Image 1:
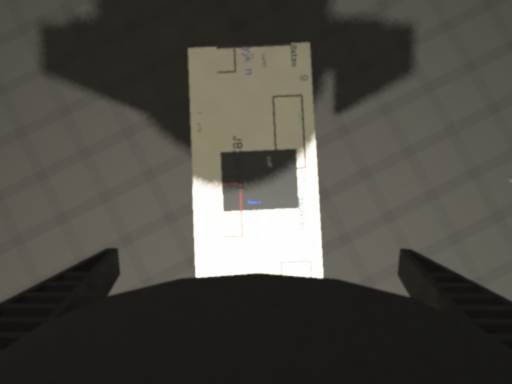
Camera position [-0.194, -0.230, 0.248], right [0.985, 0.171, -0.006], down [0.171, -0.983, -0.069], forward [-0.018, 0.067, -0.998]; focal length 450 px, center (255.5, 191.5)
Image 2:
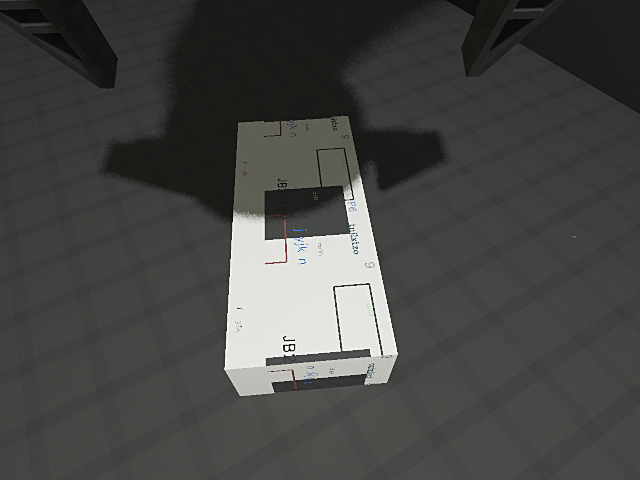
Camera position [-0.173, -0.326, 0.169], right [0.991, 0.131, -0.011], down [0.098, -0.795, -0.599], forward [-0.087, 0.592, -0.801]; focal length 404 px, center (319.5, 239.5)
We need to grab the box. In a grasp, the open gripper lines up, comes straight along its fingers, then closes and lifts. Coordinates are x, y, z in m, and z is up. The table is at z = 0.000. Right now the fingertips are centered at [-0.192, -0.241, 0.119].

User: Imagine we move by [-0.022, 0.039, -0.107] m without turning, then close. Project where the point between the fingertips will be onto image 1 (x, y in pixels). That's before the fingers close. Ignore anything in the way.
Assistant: [229, 163]

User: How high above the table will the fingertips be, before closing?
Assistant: 0.011 m

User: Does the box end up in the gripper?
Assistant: No

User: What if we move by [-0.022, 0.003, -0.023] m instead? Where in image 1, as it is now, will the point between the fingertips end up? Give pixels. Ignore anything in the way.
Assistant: [197, 236]

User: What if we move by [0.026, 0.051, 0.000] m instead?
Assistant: [377, 105]

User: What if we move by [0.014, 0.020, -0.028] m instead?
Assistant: [306, 205]
